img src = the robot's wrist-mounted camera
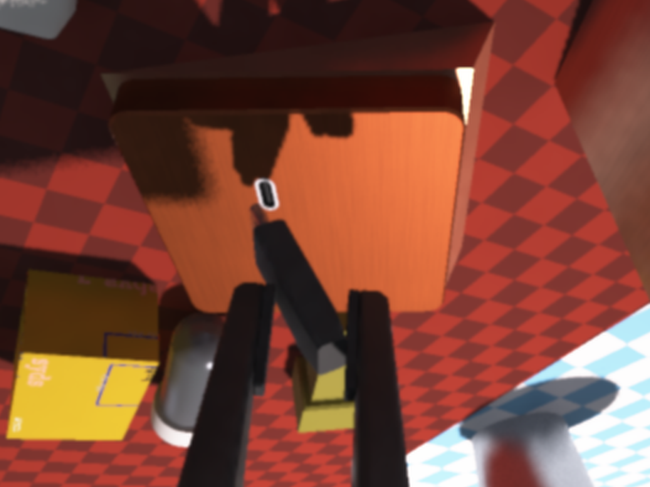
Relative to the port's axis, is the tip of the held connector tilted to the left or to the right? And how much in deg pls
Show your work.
Tip at (256, 217)
30 mm back along its center line: (317, 329)
If it were straight, that would be at (241, 350)
The difference has a component of 73.0 px to the right
At about 5.64 px/mm, that's 73.0 / 5.64 = 12.9 mm
Its back end leans asin(12.9 / 30) = 25° that way, so its tip points to the left
Answer: left, 25 deg
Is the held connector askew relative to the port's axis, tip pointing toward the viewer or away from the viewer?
away
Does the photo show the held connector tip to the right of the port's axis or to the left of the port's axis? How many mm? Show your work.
Tip at (256, 217), port at (267, 194)
Gap along the axis ≈ 7.5 mm
Pushed straight in, it lands at (259, 188)
Its miss has a component of 8.2 px to the left
Scale that way ≈ 4.92 px/mm
Offset = 8.2 / 4.92 = 1.7 mm
Answer: left, 1.7 mm
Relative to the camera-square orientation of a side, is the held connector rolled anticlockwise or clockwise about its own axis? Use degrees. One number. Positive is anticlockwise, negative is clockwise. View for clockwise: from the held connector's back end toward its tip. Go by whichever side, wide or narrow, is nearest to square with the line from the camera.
-16
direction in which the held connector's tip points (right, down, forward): [-0.45, -0.74, 0.49]
